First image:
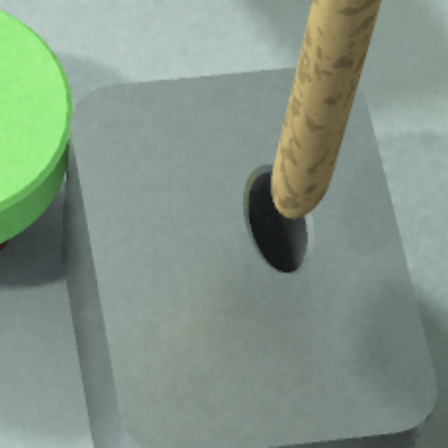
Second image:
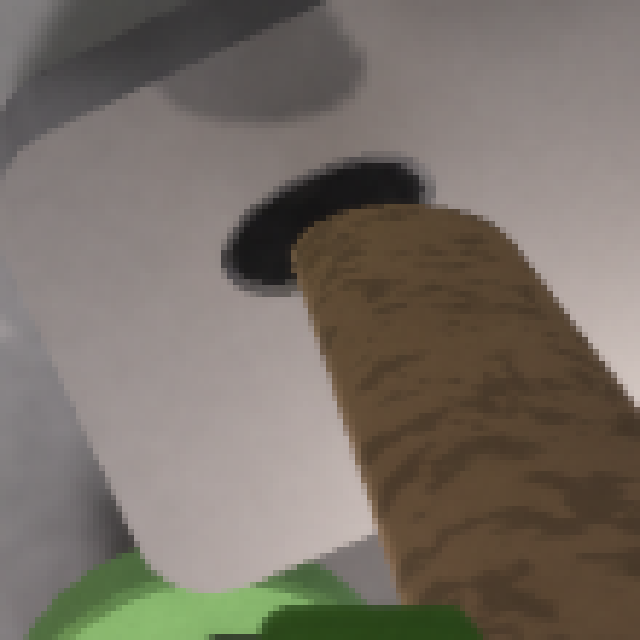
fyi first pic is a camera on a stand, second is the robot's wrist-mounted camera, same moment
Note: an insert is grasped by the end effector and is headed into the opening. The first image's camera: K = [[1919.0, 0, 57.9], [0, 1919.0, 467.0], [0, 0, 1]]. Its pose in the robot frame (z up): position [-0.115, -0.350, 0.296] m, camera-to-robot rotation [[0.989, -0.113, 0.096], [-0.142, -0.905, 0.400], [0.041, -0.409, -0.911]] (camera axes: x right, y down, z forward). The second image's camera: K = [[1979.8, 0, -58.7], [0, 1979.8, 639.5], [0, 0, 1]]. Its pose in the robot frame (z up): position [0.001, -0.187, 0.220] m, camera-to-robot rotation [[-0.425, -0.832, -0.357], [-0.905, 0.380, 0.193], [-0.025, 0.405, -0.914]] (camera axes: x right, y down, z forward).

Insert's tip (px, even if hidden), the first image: (302, 172)
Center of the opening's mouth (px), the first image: (278, 218)
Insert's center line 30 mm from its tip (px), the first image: (337, 38)
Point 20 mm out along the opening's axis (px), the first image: (298, 147)
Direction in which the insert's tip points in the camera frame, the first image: [-0.04, 0.46, 0.89]
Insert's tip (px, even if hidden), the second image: (402, 254)
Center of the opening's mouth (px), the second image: (327, 226)
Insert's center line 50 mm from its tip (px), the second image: (510, 457)
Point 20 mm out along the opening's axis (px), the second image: (364, 277)
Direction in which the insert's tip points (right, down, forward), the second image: [0.08, -0.42, 0.90]
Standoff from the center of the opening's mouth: 19 mm
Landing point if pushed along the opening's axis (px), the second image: (364, 208)
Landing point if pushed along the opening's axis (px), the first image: (283, 238)

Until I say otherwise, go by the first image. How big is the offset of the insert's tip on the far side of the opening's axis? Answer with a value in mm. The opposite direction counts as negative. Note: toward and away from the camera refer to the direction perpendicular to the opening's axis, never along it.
-3

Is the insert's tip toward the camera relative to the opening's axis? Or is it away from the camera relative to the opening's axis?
Toward

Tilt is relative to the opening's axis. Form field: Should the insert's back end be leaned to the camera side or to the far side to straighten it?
The back end should be leaned 3° to the camera side.

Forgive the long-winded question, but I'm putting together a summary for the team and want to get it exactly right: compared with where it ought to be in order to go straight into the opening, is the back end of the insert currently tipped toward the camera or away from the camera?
Away

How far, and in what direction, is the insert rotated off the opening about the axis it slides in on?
25 degrees clockwise
